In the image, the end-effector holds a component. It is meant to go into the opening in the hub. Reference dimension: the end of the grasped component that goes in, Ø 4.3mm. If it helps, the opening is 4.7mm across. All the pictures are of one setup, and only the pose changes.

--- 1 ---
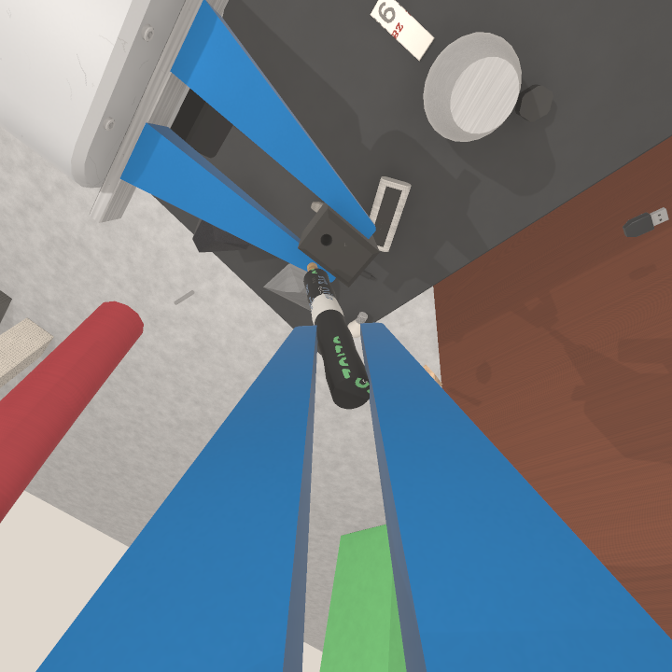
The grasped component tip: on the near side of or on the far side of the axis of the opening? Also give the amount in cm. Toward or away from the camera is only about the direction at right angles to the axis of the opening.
0.87 cm to the far side

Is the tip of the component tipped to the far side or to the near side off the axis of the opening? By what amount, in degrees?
1 degree to the near side

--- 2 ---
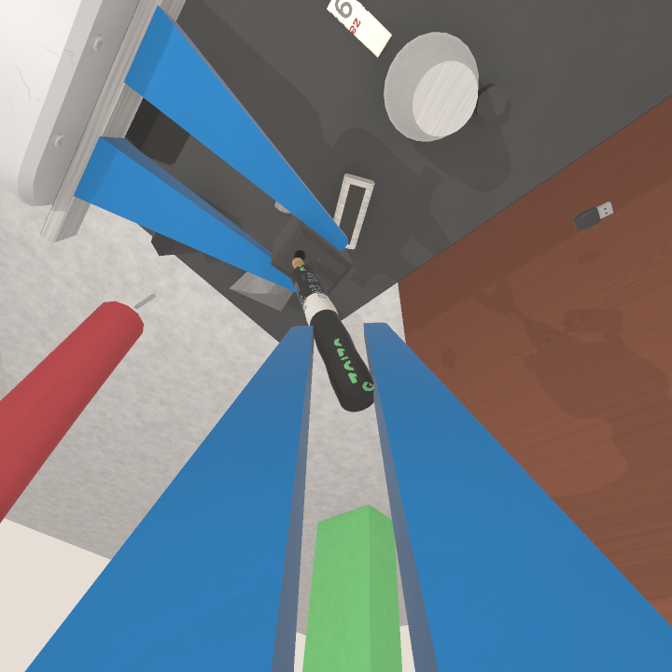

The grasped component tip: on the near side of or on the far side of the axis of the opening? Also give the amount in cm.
0.02 cm to the far side

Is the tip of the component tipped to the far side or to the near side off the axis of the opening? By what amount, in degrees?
3 degrees to the near side
